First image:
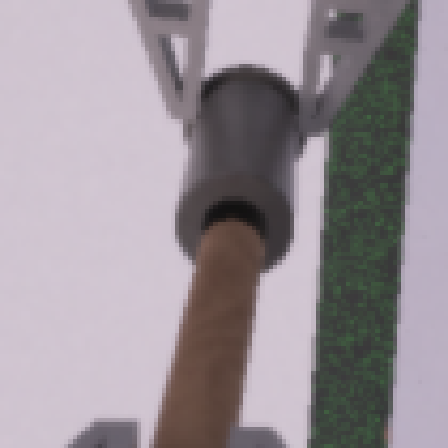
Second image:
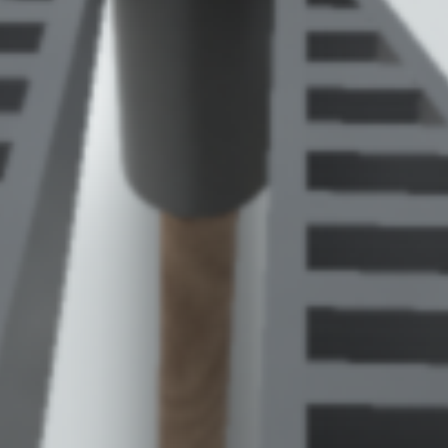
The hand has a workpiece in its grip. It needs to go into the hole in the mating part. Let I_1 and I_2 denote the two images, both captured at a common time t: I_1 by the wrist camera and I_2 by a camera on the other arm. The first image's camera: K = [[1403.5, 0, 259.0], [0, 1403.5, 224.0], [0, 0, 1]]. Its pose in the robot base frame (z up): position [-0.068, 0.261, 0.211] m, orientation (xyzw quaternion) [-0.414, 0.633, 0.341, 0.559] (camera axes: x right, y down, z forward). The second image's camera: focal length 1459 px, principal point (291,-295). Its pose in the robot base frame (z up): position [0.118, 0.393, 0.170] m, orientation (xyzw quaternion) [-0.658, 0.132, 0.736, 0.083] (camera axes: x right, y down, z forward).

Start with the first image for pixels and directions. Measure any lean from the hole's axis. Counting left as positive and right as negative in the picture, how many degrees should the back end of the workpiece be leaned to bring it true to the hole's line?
-2°

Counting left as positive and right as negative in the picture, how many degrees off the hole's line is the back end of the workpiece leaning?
2°

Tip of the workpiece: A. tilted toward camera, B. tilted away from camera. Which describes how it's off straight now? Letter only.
B

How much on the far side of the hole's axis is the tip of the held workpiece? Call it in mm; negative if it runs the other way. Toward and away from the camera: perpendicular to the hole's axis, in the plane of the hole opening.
0.2
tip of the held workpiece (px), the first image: (231,250)
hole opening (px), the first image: (234,227)
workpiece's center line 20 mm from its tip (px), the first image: (214,338)
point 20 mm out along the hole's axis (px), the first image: (224,319)
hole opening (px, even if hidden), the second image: (199,154)
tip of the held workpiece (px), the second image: (200,191)
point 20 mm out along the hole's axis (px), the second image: (202,304)
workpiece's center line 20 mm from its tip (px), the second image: (195,343)
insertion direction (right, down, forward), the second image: [0.02, -0.83, -0.55]
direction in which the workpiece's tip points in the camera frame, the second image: [0.06, -0.86, -0.51]
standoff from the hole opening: 4.9 mm
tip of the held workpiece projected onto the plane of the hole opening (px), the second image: (199,152)
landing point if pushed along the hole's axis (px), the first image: (234,229)
